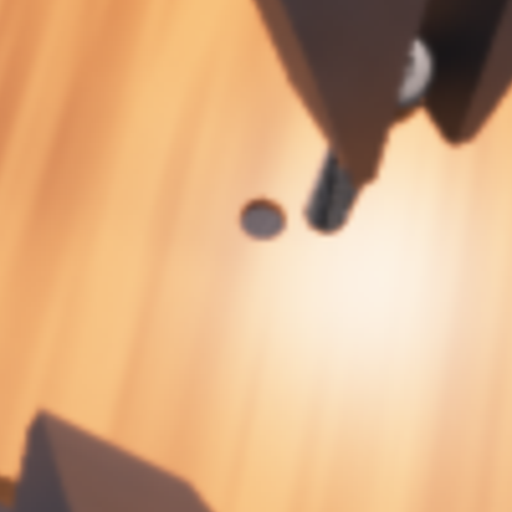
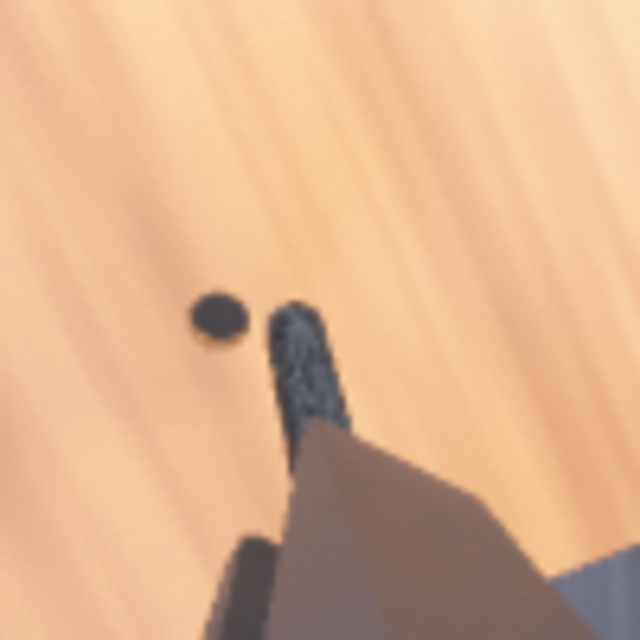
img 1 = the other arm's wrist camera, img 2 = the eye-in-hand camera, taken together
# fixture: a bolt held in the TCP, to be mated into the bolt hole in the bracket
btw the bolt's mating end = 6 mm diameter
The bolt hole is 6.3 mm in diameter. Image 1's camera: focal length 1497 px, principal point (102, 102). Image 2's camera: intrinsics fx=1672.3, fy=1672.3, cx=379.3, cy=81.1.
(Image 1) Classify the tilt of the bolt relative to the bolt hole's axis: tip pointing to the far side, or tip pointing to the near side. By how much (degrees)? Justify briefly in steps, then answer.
If it were straight, the bolt would be seen about 27° from end-on
It's seen about 23° from end-on
Its tail end leans 27 - 23 = 4° to the near side, so its tip points to the far side
So: 4° to the far side
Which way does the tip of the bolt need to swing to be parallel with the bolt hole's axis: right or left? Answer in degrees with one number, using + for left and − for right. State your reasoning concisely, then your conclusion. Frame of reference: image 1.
Tip at (325, 214)
10 mm back along its center line: (338, 184)
If it were straight, that would be at (333, 176)
The difference has a component of 6.3 px right
At about 8.49 px/mm, that's 6.3 / 8.49 = 0.7 mm
Its tail end leans asin(0.7 / 10) = 4° that way, so its tip points left
So: -4
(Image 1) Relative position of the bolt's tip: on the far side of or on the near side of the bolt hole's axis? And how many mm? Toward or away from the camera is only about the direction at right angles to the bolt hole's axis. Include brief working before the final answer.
Image 1: tip at (325, 214), bolt hole at (263, 219)
Image 2: tip at (294, 328), bolt hole at (219, 321)
Let g be the gap along the axis, d the offset away from image 1's camera, and s the offset to the right in image 1
s ≈ 7.7 mm
In image 1 it looks 1.7 mm out along the axis: 0.45 g + 0.89 d - 0.04 s = 1.7
In image 2 it looks 0.0 mm out along the axis: 0.41 g - 0.78 d - 0.48 s = 0.0
Solving: g = 6.8 mm, d = -1.2 mm
So: 1.2 mm to the near side
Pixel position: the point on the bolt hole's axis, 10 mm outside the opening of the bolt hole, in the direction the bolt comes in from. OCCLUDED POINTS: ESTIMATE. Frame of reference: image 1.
(267, 184)
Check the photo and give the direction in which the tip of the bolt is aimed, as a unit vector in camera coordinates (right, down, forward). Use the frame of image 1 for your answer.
[-0.02, 0.43, 0.90]
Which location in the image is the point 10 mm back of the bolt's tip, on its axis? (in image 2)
(305, 378)
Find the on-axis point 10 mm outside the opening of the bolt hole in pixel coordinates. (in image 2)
(214, 365)
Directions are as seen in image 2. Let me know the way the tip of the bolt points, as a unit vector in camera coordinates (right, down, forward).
[-0.15, -0.31, 0.94]
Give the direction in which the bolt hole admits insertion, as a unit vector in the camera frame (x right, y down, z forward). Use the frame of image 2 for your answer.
[-0.05, -0.27, 0.96]
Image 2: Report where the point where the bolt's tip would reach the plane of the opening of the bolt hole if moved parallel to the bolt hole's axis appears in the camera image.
(294, 299)
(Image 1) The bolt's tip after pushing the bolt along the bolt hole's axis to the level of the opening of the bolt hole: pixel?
(320, 237)
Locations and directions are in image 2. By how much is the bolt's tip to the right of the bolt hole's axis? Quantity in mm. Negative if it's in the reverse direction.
7.3
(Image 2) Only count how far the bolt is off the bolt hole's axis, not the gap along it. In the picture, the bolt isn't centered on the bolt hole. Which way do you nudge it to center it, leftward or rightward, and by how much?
Leftward, 7.3 mm
